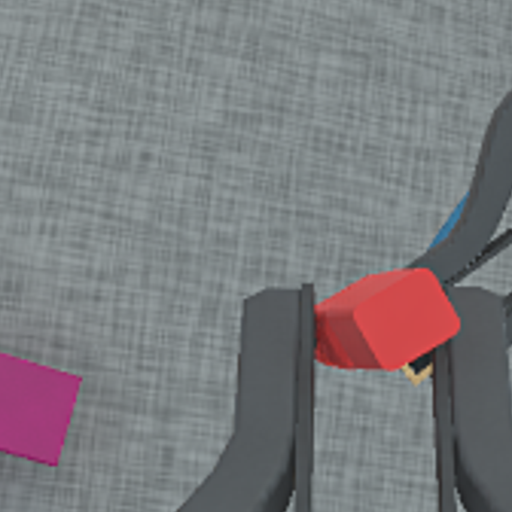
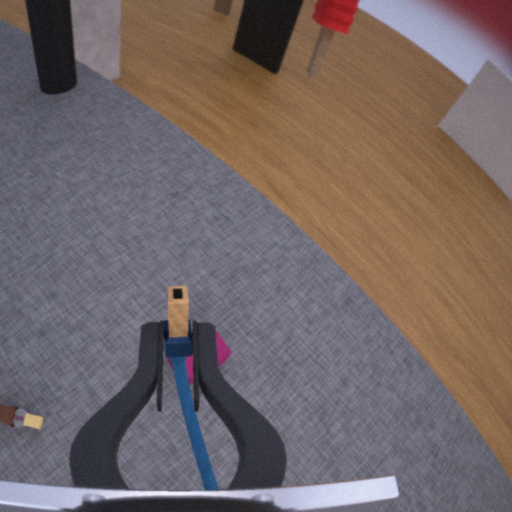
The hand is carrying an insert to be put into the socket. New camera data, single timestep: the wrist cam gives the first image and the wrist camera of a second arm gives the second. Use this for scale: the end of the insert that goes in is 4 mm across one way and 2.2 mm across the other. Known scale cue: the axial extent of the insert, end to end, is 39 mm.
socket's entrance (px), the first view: [422, 361]
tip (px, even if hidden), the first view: [331, 320]
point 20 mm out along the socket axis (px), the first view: [437, 393]
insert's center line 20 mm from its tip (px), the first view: [364, 320]
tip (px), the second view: [311, 76]
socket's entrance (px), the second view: [177, 293]
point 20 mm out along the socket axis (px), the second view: [177, 235]
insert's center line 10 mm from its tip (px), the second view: [324, 38]
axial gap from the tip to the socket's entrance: 63 mm
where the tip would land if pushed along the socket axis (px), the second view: [273, 288]
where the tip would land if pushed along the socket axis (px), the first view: [311, 239]

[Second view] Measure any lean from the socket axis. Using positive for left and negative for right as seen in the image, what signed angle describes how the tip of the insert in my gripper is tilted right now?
8°

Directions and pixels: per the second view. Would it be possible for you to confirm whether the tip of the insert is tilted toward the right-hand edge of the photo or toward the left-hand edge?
It is tilted toward the left-hand edge.

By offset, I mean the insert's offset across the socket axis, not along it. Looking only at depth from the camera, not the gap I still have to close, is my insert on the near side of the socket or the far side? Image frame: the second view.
It's on the far side.

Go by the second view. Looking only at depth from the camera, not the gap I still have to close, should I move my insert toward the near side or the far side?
Toward the near side.

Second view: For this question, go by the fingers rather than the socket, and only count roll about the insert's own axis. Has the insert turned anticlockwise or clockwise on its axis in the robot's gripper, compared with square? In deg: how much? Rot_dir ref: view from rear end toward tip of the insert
anticlockwise, 30 degrees

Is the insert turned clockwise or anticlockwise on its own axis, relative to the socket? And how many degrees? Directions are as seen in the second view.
clockwise, 10 degrees

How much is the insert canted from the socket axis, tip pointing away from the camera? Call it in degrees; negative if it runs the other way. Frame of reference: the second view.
+12

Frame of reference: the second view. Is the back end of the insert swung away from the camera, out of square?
No

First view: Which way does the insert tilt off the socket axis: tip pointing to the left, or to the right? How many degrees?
left, 7 degrees
